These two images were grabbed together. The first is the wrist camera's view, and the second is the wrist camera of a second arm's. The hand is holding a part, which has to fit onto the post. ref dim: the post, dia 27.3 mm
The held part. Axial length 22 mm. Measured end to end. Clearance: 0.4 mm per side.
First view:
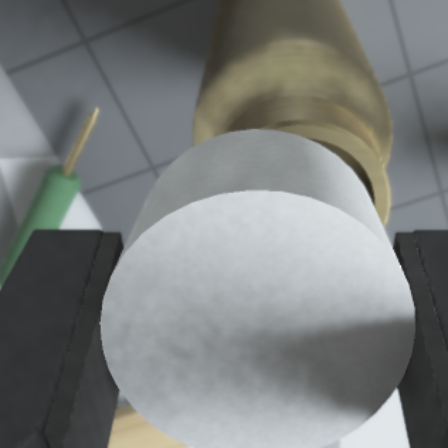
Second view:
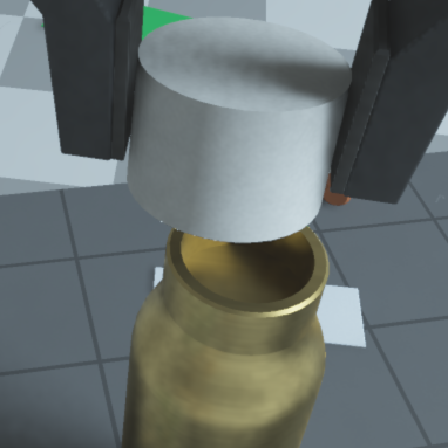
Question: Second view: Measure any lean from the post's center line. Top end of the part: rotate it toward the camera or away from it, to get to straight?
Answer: Toward
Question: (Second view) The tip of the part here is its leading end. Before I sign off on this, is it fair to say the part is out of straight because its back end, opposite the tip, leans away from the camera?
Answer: Yes
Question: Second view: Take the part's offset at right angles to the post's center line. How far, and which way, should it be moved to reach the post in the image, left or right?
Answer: 6 mm right
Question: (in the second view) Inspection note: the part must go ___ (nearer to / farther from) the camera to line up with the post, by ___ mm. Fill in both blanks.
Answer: Nearer to, 1 mm
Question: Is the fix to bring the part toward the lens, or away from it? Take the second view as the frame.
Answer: Toward the lens, 1 mm.
